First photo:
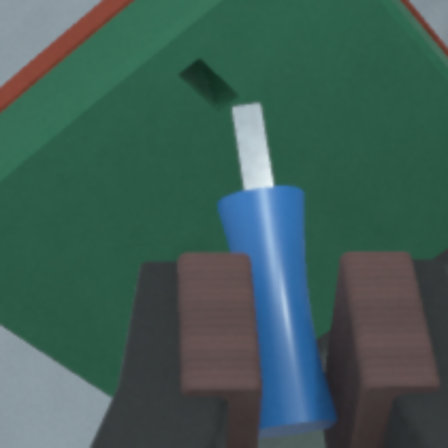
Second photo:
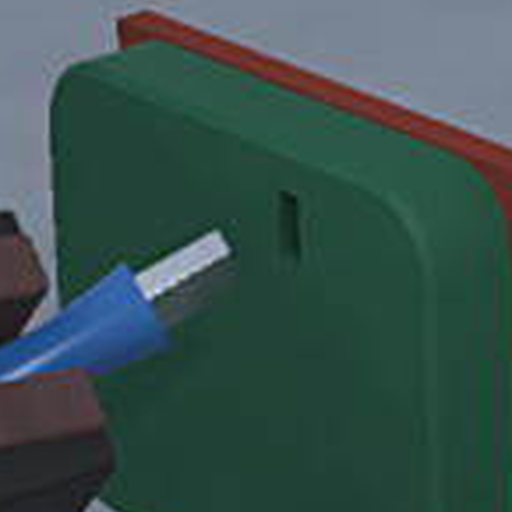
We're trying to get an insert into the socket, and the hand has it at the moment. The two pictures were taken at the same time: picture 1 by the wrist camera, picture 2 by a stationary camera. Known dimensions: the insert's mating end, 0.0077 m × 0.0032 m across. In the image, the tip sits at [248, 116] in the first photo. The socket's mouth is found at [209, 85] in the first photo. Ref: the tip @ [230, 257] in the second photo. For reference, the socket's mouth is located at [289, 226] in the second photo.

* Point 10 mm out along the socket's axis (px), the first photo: [226, 133]
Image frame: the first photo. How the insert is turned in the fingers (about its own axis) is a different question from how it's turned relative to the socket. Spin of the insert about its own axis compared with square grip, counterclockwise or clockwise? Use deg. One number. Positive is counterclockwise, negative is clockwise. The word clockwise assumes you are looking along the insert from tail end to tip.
7
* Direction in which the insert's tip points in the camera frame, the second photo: [0.86, -0.48, 0.19]
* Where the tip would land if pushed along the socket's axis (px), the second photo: [309, 229]
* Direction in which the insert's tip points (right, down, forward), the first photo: [-0.12, -0.96, 0.25]
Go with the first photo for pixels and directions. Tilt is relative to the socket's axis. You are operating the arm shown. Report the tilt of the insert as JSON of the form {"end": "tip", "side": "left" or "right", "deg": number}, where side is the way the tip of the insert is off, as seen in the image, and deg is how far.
{"end": "tip", "side": "right", "deg": 11}
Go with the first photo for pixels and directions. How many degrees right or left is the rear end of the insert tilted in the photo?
11° left.
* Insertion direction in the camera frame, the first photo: [-0.16, -0.67, 0.73]
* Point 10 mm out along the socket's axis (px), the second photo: [217, 251]
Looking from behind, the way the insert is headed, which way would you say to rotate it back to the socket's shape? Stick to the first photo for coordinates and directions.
Counterclockwise.
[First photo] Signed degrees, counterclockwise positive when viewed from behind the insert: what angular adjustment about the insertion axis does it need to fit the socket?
+29
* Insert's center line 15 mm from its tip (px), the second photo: [106, 328]
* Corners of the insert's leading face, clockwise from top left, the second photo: [216, 229], [230, 251], [244, 284], [231, 263]
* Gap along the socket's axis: 10.9 mm
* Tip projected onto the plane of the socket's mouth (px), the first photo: [228, 64]
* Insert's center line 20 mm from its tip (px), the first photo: [273, 289]
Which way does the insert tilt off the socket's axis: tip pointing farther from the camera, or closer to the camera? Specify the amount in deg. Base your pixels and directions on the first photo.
31° closer
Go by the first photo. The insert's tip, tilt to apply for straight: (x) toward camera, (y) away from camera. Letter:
y
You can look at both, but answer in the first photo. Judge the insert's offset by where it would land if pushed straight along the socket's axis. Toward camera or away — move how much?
1.9 mm away from the camera.
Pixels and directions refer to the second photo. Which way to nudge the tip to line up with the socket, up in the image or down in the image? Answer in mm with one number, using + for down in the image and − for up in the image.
-1.0
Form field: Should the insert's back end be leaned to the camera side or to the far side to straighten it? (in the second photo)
The back end should be leaned 31° to the camera side.
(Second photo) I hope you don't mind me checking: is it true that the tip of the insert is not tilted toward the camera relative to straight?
No
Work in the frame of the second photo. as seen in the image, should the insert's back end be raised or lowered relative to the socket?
it should be raised.
